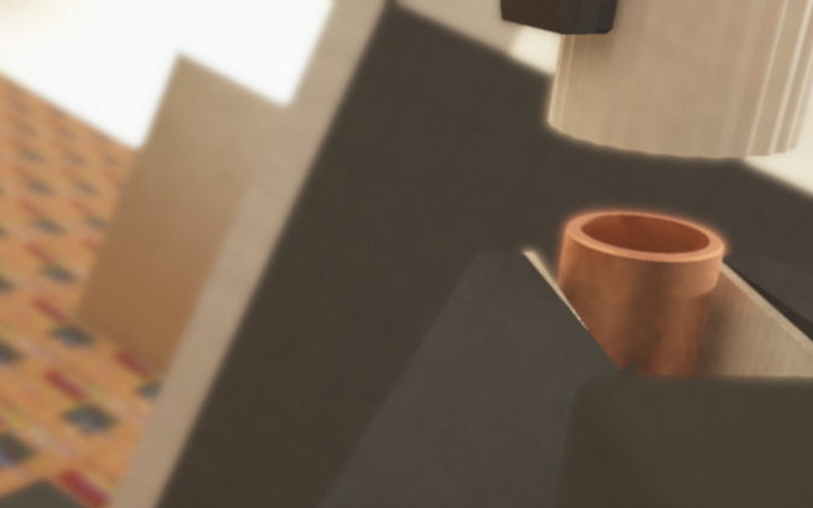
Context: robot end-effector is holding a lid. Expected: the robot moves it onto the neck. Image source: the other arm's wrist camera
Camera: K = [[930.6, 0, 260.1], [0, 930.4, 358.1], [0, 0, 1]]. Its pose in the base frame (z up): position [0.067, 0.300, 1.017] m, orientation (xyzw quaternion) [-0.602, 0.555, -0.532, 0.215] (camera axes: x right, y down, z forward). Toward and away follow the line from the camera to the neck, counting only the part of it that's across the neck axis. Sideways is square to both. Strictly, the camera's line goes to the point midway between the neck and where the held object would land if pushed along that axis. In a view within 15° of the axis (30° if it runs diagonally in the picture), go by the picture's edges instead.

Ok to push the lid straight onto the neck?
Yes. It's lined up and straight, so guide it straight on.

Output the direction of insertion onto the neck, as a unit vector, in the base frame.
[0.00, -0.40, -0.92]

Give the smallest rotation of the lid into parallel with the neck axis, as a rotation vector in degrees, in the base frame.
[0, 0, 0]

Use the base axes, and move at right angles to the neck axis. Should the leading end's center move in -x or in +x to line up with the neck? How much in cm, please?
0.02 cm -x

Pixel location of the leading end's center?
(668, 129)

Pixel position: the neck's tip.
(643, 232)

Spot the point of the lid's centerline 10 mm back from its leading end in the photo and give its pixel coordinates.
(691, 16)

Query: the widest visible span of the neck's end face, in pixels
160

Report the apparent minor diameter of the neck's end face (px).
44

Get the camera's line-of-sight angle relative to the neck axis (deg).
73

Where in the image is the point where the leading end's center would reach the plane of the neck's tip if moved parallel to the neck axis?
(647, 232)

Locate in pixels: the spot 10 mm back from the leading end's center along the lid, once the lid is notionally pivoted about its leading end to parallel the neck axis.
(691, 16)

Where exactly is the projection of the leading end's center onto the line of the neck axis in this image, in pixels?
(664, 130)
